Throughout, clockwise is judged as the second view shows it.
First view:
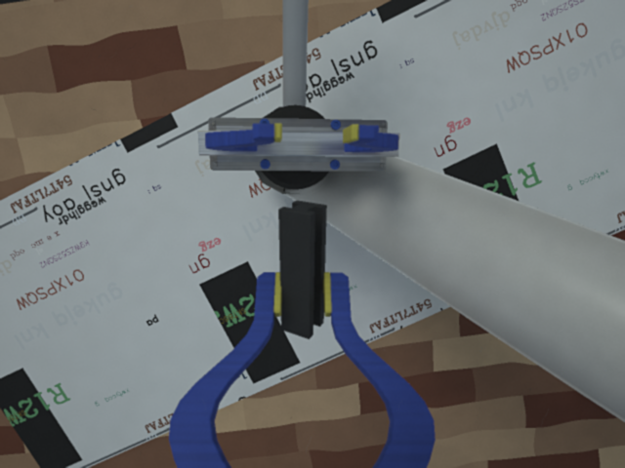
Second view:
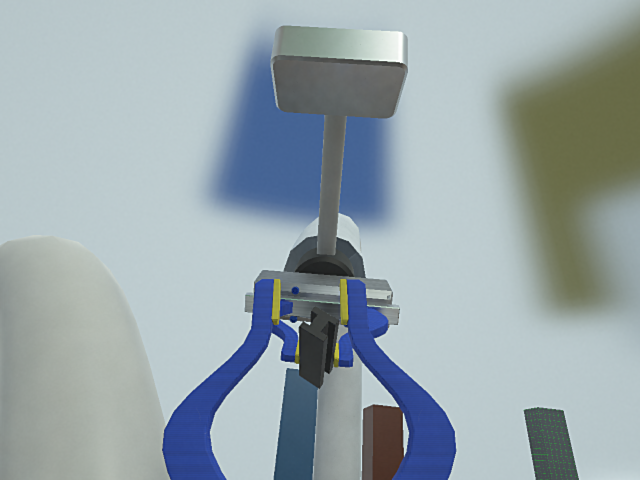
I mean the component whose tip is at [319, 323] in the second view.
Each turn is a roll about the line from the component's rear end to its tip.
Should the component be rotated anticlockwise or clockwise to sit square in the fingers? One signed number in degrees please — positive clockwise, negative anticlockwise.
-29
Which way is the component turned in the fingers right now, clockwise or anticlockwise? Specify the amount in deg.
Clockwise, 29°
